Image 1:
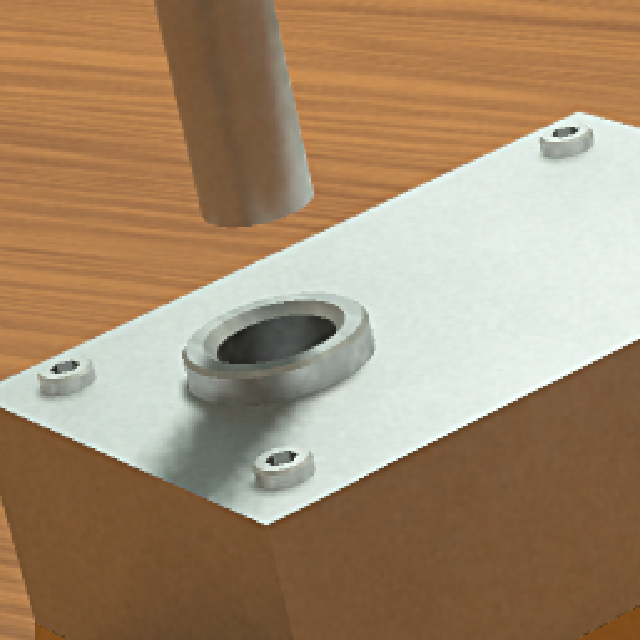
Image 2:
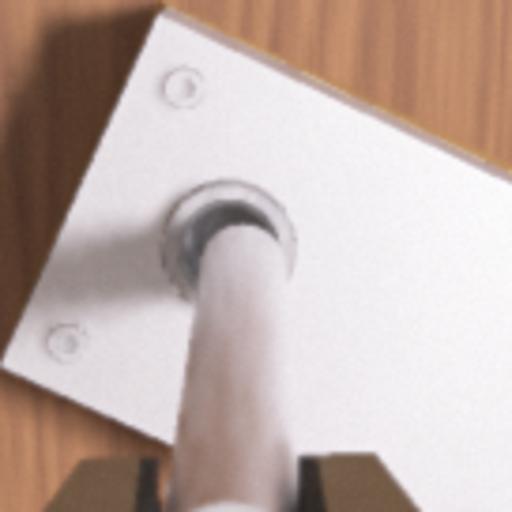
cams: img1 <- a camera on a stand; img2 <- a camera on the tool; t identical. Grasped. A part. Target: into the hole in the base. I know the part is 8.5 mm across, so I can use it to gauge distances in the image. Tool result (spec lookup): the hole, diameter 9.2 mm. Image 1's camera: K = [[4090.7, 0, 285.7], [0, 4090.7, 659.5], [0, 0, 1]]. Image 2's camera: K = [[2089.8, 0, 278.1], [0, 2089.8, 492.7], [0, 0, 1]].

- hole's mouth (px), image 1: (273, 331)
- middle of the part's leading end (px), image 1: (257, 203)
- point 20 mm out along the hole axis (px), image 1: (215, 82)
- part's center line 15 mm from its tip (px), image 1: (216, 13)
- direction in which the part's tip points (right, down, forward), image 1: [0.19, 0.86, 0.46]
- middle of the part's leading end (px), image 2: (242, 266)
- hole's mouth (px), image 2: (228, 250)
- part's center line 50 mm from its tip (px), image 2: (237, 386)
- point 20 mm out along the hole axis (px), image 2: (225, 283)
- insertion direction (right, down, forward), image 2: [-0.01, -0.27, 0.96]
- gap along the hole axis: 9.8 mm
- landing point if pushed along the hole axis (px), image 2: (243, 251)
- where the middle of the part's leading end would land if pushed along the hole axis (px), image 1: (285, 322)
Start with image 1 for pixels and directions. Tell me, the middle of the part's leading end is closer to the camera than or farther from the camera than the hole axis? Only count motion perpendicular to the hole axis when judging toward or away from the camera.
farther
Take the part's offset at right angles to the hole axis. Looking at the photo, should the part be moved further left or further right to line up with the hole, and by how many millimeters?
Further left, 1.0 mm
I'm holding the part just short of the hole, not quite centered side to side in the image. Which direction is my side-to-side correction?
Leftward.
